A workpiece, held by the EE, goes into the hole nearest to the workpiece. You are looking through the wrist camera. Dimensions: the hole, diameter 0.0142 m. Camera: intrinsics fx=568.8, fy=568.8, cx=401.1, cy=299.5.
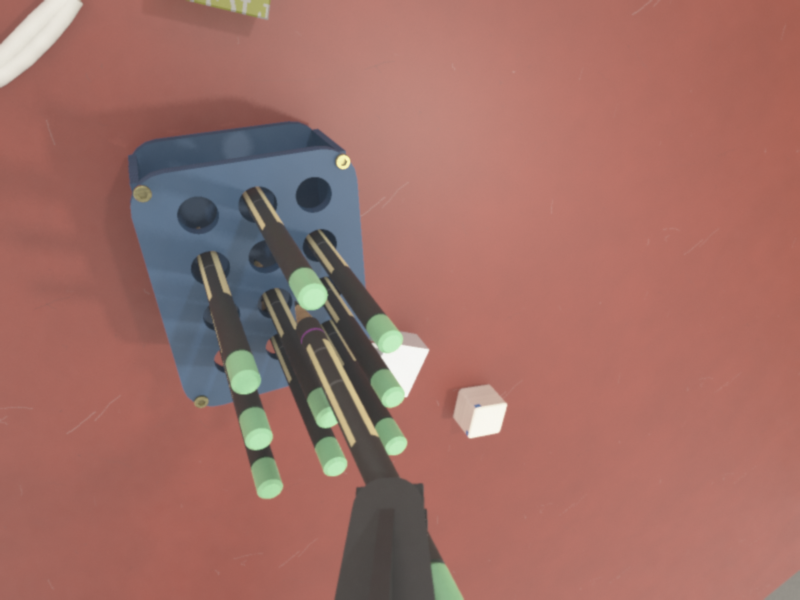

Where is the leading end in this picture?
(295, 301)

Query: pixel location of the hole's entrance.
(267, 256)

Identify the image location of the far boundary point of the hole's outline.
(274, 271)

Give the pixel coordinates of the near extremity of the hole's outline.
(259, 241)

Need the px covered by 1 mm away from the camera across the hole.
2.3

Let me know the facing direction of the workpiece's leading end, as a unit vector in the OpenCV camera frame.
[-0.39, -0.50, 0.77]

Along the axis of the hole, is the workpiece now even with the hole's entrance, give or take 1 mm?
no

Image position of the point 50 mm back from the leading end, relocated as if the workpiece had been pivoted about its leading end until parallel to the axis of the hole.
(340, 386)

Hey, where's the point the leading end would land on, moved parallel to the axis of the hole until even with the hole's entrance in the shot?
(274, 261)

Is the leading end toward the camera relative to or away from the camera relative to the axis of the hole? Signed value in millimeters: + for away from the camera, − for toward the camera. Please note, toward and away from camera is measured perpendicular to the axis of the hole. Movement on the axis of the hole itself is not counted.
+3

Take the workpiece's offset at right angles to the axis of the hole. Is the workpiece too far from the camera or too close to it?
Too far from the camera, by 3 mm.

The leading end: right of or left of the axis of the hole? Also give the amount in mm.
right, 1 mm

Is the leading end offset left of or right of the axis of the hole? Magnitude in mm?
right, 1 mm

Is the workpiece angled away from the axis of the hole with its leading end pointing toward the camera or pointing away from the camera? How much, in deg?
toward, 2.5°

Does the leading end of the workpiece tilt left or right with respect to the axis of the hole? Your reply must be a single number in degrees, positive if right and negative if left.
+1.2

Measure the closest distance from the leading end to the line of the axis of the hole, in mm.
4 mm
